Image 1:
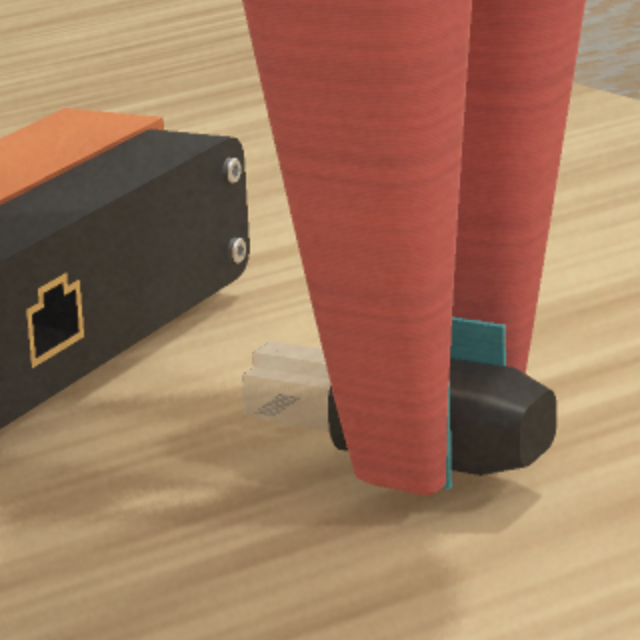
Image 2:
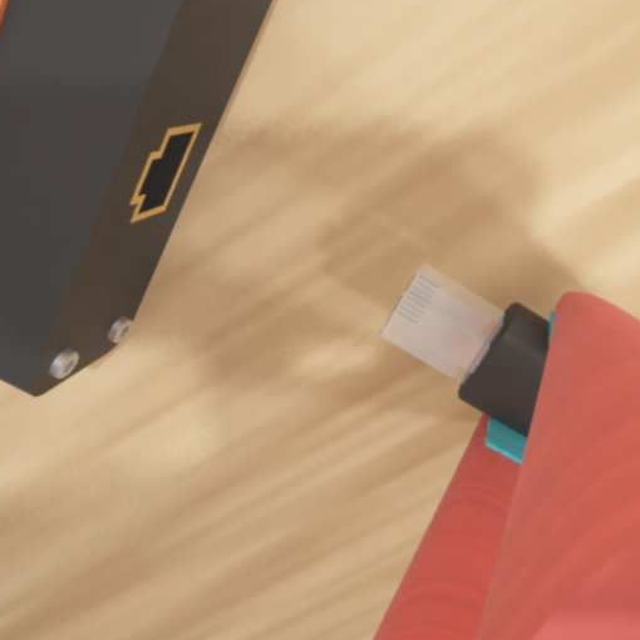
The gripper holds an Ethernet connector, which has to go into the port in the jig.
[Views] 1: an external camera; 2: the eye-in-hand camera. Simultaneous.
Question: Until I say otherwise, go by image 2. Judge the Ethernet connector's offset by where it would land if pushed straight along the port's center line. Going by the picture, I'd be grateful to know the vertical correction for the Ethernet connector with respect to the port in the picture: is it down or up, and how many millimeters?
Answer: Down, 1.5 mm

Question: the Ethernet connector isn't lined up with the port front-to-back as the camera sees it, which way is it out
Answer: back, away from the camera

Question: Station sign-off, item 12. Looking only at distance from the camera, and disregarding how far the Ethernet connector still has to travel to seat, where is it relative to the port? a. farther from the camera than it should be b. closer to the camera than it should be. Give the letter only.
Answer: a
